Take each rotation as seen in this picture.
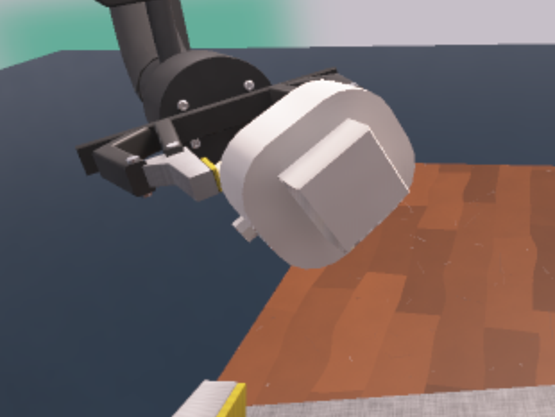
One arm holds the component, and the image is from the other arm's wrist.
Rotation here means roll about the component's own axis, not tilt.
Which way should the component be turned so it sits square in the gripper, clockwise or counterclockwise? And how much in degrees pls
20° clockwise
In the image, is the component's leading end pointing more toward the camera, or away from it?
Toward
